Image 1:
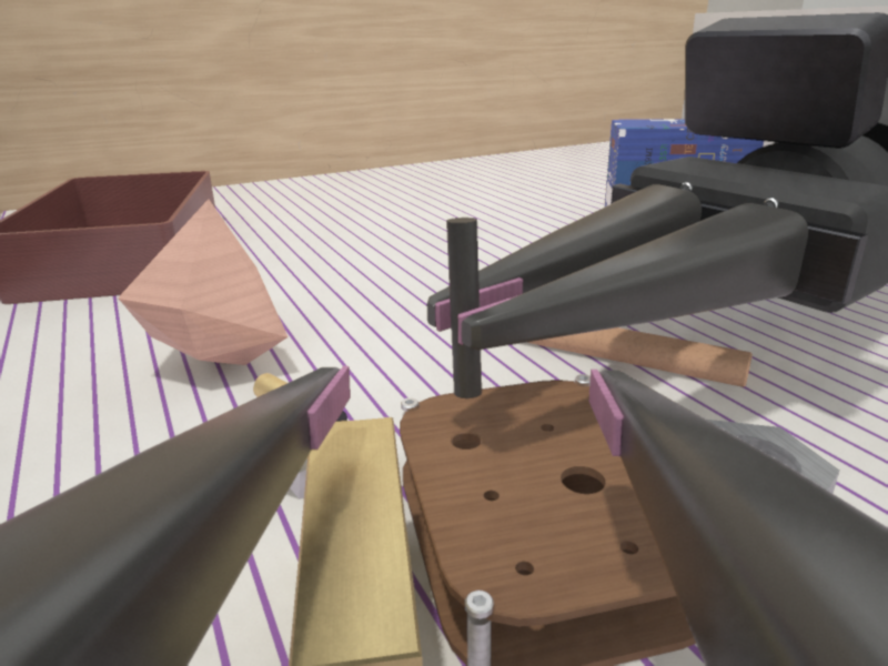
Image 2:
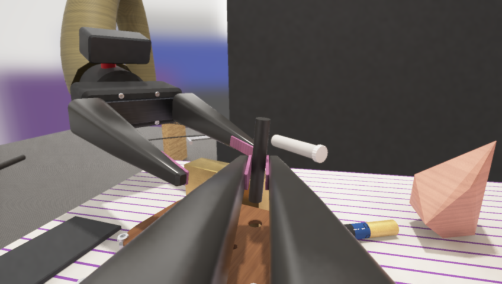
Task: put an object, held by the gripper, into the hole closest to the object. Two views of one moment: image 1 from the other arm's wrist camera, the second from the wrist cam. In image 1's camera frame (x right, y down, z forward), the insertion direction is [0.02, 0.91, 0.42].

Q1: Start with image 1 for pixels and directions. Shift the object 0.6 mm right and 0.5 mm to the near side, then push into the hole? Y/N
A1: No. That move goes the wrong way. Swing the object's back end 6° to the near side, pivoting on its tip. Shift the object 0.6 mm left and 0.5 mm to the near side. Then guide it straight in.
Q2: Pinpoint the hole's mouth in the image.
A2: (466, 440)
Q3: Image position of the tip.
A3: (467, 392)
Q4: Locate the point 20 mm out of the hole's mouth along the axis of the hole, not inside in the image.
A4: (465, 381)
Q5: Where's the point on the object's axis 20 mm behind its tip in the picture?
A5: (465, 327)
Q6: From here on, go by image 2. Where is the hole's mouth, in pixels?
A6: (255, 223)
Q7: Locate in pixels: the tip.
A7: (255, 199)
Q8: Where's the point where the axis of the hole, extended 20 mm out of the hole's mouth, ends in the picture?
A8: (255, 193)
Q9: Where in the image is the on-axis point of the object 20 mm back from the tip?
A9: (258, 169)
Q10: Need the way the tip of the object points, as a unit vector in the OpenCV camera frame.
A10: [-0.08, 0.96, 0.27]
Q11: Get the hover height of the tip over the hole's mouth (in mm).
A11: 16.2
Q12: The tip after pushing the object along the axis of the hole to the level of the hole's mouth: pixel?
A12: (255, 223)
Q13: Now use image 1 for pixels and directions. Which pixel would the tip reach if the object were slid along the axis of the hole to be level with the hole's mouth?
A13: (468, 439)
